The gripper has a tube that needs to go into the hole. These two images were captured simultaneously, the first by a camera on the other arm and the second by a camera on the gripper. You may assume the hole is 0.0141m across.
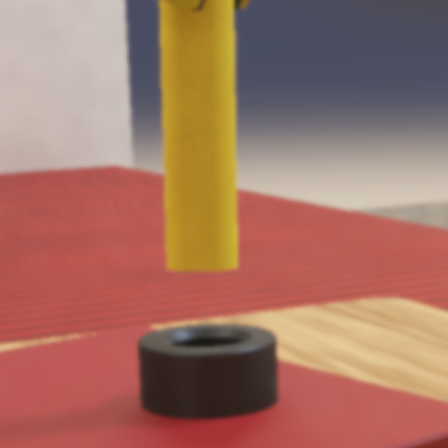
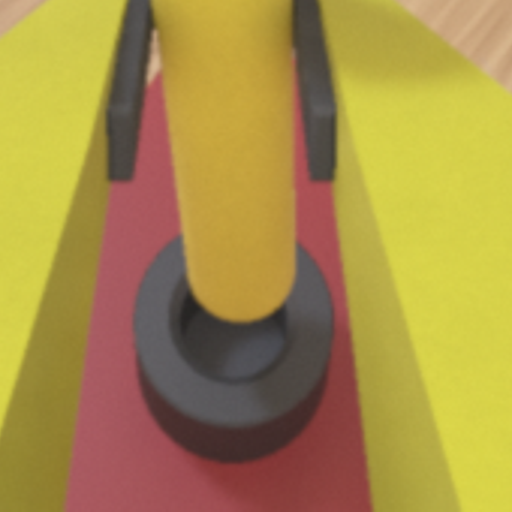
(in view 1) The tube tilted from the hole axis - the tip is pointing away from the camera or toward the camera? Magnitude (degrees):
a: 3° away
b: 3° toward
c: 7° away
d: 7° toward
b
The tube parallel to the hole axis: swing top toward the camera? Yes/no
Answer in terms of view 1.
yes
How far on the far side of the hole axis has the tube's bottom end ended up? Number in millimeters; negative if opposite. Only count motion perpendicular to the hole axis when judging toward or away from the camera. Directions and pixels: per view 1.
-0.7
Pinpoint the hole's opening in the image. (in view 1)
[207, 337]
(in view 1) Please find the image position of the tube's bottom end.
[202, 267]
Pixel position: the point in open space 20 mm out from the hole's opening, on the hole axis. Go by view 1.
[203, 230]
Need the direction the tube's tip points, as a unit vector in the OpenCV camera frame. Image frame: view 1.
[0.01, 0.98, 0.19]
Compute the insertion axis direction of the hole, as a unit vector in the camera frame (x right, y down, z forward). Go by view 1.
[0.02, 0.97, 0.24]
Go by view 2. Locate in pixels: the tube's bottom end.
[241, 265]
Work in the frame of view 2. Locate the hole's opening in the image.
[233, 314]
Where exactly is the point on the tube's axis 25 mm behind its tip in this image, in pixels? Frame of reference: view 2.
[233, 156]
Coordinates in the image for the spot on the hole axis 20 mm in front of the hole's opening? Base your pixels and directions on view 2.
[235, 237]
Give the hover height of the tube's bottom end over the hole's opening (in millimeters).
13.4
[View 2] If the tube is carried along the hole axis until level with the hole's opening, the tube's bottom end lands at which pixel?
[240, 315]
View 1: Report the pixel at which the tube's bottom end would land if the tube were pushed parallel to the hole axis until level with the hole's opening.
[204, 338]
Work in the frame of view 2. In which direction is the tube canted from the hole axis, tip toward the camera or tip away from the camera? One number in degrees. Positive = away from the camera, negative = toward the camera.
0
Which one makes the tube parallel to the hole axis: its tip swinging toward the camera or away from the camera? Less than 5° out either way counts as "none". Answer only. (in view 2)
none
